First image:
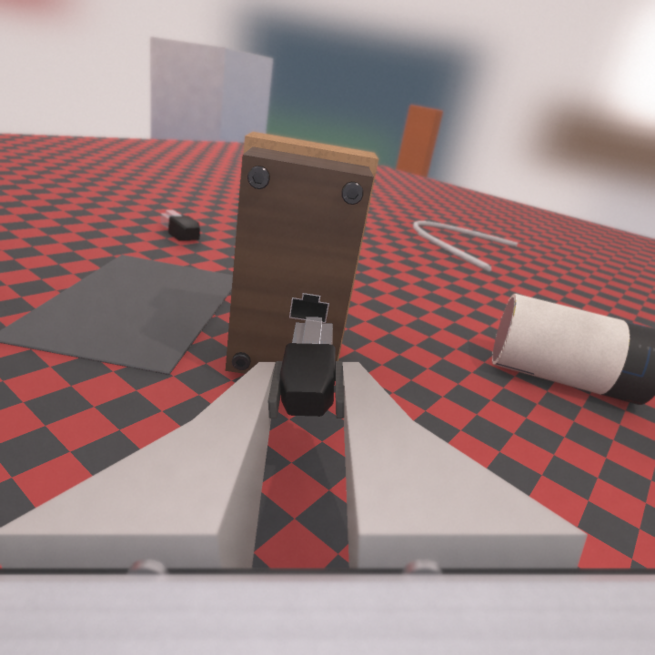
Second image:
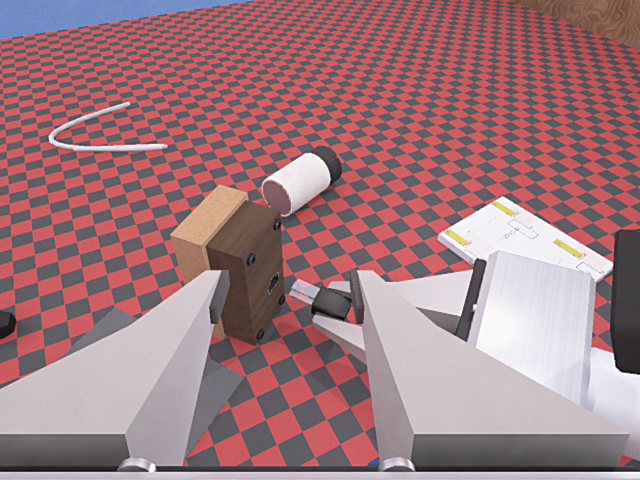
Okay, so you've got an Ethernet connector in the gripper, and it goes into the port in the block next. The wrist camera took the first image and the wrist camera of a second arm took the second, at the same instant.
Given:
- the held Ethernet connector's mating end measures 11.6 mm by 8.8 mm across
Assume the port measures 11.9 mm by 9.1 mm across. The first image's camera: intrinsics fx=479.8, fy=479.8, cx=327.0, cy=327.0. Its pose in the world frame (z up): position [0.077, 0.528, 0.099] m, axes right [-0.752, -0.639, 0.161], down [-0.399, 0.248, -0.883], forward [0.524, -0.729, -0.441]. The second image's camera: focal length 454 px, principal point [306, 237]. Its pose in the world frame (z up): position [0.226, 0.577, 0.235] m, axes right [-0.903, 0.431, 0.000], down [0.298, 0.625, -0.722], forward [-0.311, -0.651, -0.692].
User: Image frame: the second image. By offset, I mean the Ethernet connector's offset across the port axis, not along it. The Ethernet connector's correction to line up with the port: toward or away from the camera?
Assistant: Toward

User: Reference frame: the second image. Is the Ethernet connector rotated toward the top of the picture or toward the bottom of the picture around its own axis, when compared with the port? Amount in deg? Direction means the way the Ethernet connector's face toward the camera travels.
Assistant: 9° down

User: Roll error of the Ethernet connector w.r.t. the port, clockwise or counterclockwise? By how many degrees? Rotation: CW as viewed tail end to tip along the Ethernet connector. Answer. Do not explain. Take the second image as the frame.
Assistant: 9° counterclockwise

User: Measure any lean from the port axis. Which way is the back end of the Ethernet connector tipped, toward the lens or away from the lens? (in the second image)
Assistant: Away from the lens

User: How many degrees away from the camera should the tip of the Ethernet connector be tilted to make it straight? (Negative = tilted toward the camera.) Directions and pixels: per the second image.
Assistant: 4°
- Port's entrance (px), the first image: [309, 310]
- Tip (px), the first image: [314, 331]
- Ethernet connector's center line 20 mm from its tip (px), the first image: [309, 369]
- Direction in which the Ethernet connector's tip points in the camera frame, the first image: [0.05, -0.54, 0.84]
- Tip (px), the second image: [293, 288]
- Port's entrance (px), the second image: [273, 283]
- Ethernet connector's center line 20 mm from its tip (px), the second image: [324, 303]
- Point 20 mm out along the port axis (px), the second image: [304, 294]
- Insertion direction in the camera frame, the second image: [-0.91, -0.29, 0.30]
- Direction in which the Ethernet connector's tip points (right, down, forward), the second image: [-0.89, -0.38, 0.24]
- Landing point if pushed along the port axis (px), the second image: [275, 282]
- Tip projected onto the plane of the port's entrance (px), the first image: [315, 316]
